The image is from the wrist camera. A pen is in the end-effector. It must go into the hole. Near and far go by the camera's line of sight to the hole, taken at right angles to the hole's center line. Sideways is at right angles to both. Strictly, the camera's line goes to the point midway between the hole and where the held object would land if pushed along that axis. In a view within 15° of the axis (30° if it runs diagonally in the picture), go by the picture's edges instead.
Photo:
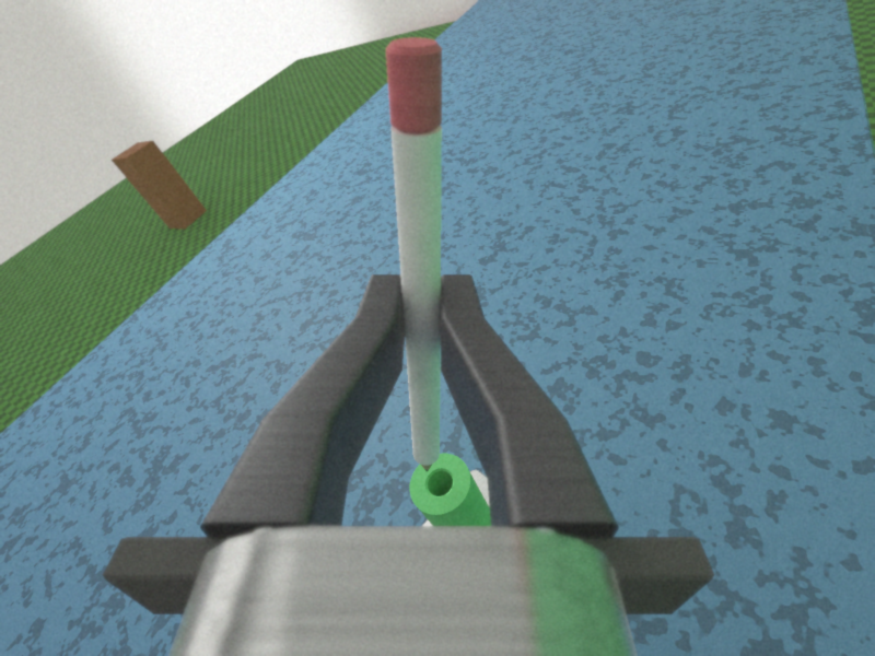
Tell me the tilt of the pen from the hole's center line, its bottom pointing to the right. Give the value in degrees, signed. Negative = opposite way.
-16
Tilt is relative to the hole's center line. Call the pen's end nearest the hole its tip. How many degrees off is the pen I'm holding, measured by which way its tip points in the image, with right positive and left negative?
-16°
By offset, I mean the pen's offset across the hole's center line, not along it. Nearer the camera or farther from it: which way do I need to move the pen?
Nearer the camera.
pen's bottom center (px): [426, 470]
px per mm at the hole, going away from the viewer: 2.3
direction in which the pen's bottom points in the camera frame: [0.00, 0.74, 0.67]
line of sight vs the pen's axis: 30°
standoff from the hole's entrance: 7 mm
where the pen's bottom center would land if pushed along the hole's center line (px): [432, 478]
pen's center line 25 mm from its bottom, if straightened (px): [404, 438]
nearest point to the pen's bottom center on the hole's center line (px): [434, 474]
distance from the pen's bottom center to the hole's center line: 4 mm
